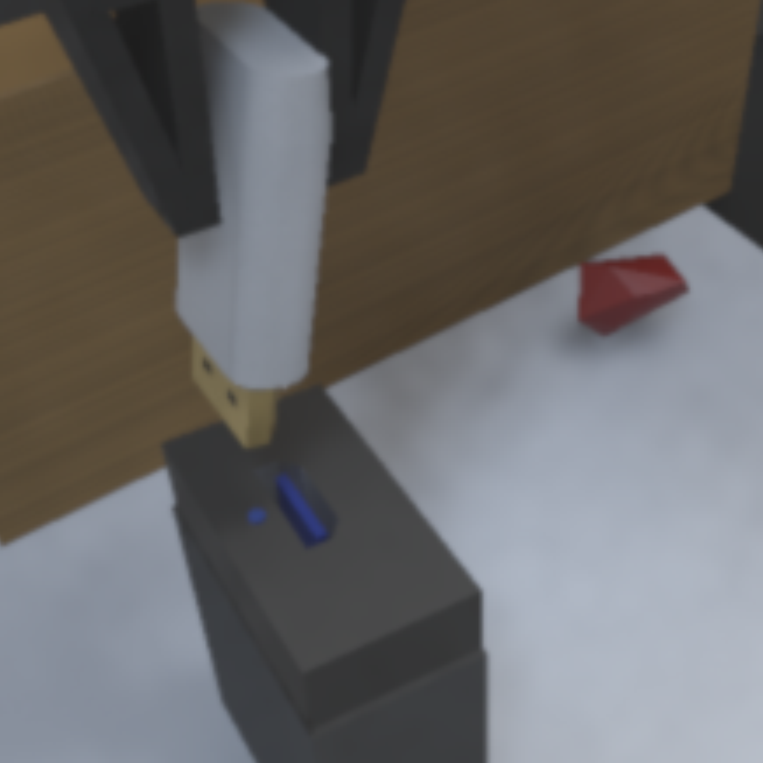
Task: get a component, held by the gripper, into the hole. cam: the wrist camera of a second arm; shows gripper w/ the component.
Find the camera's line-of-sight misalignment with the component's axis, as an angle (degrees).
53
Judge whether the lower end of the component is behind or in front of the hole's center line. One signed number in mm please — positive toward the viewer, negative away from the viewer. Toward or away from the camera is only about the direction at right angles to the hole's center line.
-4.5
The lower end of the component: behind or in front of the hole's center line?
Behind
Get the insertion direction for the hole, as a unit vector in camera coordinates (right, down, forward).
[0.01, 0.68, 0.73]
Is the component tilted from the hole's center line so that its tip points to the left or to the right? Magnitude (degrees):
11° left
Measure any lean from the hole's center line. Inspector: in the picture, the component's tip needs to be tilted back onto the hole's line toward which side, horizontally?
Right
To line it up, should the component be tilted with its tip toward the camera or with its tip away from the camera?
Tilt it 4° with its tip away from the camera.
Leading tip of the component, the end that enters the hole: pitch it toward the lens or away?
Away
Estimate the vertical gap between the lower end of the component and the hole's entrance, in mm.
11.3
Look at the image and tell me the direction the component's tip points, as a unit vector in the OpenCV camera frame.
[-0.16, 0.75, 0.64]
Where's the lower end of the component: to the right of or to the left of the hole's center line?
Left
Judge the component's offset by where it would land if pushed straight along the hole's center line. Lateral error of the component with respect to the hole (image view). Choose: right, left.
Left
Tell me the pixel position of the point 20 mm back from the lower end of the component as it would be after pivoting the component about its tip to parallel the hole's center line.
[208, 260]
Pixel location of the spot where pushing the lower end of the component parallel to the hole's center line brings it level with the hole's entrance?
[250, 480]
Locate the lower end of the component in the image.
[236, 409]
